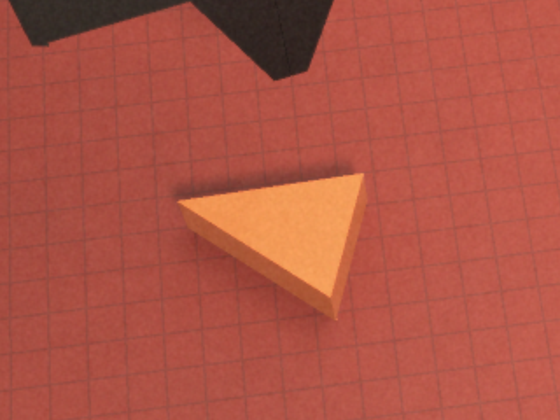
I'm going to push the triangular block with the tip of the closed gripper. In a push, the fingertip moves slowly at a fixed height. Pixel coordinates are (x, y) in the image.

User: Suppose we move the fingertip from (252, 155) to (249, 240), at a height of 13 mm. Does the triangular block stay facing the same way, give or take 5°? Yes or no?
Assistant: No
